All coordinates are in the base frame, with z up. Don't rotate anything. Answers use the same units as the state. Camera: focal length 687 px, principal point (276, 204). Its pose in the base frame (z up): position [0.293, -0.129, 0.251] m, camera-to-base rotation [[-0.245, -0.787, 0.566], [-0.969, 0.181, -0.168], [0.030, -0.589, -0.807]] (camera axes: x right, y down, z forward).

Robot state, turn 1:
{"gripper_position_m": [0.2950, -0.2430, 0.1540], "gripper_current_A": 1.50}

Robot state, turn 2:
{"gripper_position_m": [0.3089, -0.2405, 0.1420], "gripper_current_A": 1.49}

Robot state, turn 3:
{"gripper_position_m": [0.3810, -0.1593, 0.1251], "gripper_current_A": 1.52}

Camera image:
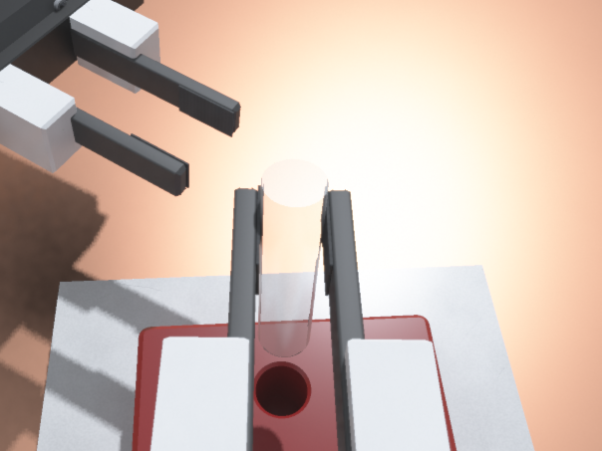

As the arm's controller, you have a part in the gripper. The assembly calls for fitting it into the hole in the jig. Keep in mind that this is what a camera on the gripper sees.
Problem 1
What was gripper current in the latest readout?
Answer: 1.52 A
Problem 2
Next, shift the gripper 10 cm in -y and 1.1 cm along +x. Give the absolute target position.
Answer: [0.3920, -0.2593, 0.1251]
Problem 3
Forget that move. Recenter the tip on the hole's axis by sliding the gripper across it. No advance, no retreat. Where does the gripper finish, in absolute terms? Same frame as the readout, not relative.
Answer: [0.3774, -0.1589, 0.1251]
